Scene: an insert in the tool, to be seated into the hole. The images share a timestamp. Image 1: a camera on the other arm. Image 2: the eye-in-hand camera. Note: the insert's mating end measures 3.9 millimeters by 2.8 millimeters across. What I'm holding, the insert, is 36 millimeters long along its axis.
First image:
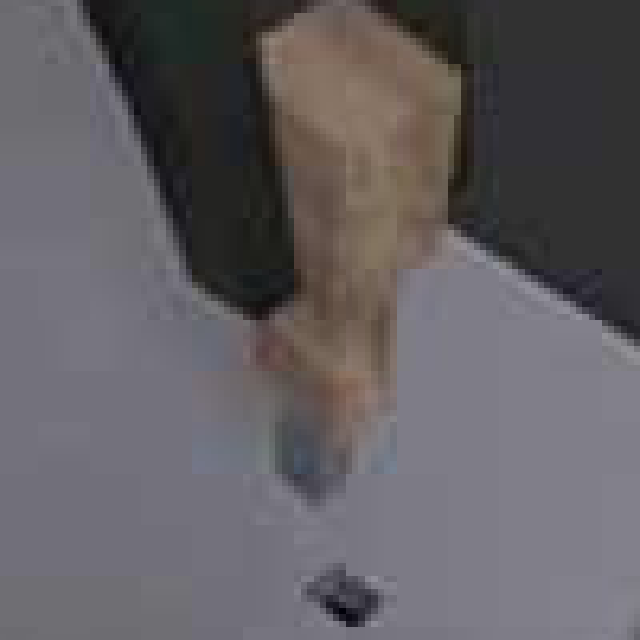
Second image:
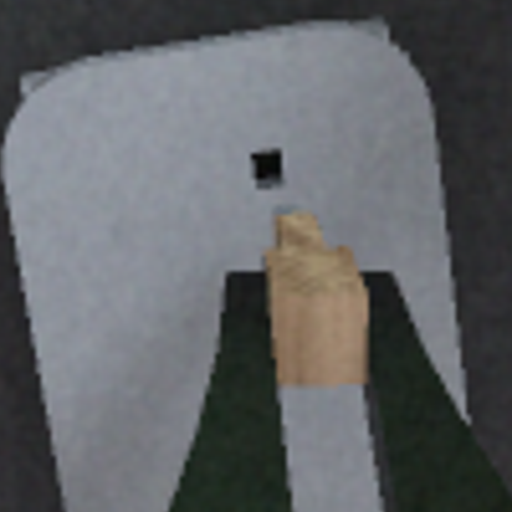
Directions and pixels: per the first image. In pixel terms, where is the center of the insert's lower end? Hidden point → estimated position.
[311, 478]
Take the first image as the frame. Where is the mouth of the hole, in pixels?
[344, 596]
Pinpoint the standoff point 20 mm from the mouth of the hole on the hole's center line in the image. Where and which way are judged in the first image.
[364, 407]
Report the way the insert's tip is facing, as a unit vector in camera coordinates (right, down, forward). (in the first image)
[-0.02, 0.64, 0.77]
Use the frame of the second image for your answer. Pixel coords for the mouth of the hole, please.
[268, 169]
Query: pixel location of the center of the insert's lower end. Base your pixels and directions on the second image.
[286, 222]
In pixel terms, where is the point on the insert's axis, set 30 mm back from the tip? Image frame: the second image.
[314, 318]
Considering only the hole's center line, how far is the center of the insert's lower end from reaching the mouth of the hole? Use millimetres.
11.0 mm
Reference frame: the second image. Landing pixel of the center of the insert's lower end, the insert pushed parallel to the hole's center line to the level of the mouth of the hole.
[278, 192]
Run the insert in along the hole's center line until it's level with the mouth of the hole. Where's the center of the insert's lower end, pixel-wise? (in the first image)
[302, 579]
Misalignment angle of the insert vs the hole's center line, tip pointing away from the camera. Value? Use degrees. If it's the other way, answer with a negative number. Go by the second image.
0
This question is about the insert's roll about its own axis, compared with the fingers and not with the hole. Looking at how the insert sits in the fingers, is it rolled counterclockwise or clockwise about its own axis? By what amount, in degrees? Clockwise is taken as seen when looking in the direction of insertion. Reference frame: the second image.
Unclear from this view: probably between 14 degrees clockwise and 16 degrees counterclockwise. A closer look or another angle would help.
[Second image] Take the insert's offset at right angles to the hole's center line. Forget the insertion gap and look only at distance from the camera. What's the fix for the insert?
Move it toward the camera.
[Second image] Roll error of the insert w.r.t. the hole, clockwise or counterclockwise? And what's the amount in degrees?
Unclear from this view: probably between 23 degrees clockwise and 7 degrees counterclockwise. A closer look or another angle would help.
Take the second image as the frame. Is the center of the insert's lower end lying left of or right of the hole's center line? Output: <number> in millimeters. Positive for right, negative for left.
0.4
